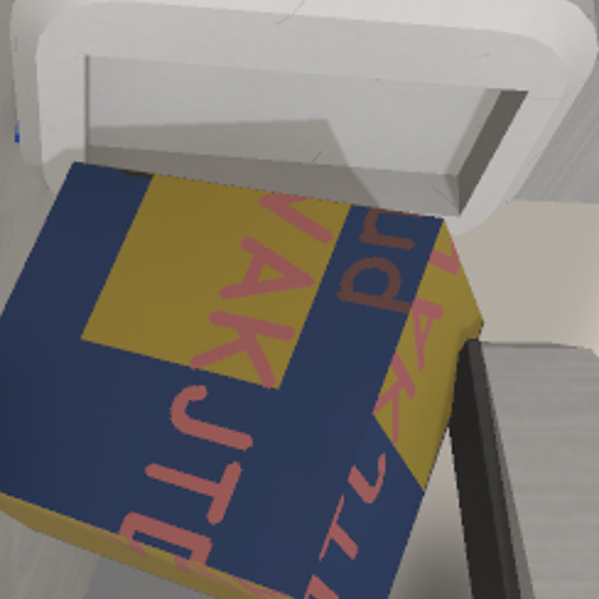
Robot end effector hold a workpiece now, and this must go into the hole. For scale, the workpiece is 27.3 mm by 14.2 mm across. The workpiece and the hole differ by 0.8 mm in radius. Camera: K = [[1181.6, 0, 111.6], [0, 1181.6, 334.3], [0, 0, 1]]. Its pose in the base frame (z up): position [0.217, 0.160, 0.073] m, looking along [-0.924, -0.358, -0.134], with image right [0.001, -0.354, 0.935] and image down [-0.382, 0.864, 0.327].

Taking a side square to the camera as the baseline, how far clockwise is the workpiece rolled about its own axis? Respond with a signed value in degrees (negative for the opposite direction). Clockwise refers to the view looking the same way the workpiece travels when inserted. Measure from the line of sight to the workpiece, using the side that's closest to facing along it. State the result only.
-28
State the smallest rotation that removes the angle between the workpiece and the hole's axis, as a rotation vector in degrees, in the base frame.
[18, 1, -8]
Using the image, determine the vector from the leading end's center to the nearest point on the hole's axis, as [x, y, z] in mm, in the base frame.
[1.9, -0.2, 0.4]
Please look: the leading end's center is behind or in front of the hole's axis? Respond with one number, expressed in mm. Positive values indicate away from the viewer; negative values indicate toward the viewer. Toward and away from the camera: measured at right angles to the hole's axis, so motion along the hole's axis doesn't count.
1.8
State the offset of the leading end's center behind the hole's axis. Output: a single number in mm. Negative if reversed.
1.8
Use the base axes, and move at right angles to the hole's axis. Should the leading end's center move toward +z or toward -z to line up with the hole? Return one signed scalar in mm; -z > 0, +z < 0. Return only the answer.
-0.4
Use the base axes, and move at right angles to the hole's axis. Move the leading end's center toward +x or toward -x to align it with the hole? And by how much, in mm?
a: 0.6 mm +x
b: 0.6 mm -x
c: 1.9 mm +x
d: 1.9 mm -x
c
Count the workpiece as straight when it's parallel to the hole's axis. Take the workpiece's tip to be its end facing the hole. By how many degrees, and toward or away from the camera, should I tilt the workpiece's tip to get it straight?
6 degrees, away from the camera.
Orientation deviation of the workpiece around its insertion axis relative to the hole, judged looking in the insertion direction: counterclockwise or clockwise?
counterclockwise
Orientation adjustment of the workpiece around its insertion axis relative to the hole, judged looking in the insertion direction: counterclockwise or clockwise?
clockwise
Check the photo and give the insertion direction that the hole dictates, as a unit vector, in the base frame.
[-0.05, -0.96, -0.27]
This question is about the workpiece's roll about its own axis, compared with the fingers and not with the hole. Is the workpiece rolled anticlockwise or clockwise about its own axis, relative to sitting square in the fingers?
anticlockwise
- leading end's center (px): [275, 239]
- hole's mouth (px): [287, 142]
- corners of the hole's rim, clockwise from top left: [84, 55], [529, 91], [459, 216], [85, 185]
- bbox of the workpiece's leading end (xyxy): [73, 160, 484, 321]
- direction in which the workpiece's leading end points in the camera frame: [0.39, -0.88, 0.26]
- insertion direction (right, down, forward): [0.09, -0.90, 0.43]
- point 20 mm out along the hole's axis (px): [280, 402]
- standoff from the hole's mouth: 6.9 mm
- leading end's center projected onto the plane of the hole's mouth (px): [277, 157]
